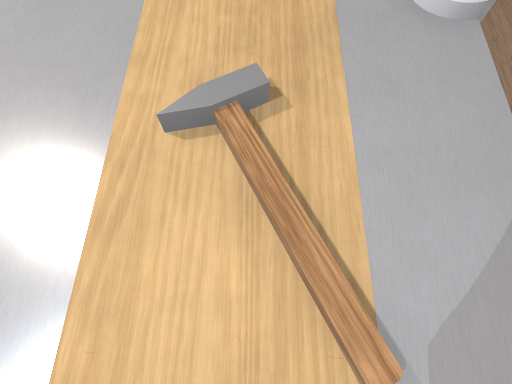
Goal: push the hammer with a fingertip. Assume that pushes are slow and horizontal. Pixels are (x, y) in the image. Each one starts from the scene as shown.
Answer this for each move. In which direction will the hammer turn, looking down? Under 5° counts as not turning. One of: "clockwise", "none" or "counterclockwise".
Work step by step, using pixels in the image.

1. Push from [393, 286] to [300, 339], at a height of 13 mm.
Center of mass: [231, 112]
Looking along the push, its line passes 175 mm left of the center of mass.
Pushing on the left turns it clockwise.
Answer: clockwise

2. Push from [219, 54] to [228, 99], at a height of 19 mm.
Center of mass: [231, 112]
The line of the push goes through the center of mass.
That leaves almost no lever to turn it.
Answer: none

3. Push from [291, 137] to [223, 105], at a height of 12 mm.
Center of mass: [231, 112]
Looking along the push, its line passes 3 mm right of the center of mass.
That leaves almost no lever to turn it.
Answer: none

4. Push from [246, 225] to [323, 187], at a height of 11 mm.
Center of mass: [231, 112]
Looking along the push, its line passes 94 mm right of the center of mass.
Pushing on the right turns it counterclockwise.
Answer: counterclockwise

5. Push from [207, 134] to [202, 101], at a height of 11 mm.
Center of mass: [231, 112]
Looking along the push, its line passes 22 mm left of the center of mass.
Pushing on the left turns it clockwise.
Answer: clockwise
